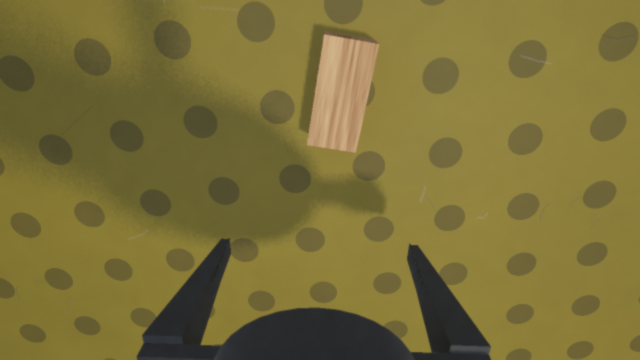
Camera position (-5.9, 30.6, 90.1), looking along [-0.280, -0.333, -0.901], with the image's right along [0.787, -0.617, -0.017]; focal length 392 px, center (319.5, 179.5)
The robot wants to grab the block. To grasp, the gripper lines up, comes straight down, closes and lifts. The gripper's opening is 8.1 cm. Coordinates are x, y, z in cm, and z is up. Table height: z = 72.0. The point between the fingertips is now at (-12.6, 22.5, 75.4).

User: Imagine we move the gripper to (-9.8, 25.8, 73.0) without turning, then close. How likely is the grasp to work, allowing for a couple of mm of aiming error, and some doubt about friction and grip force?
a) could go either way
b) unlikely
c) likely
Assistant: c
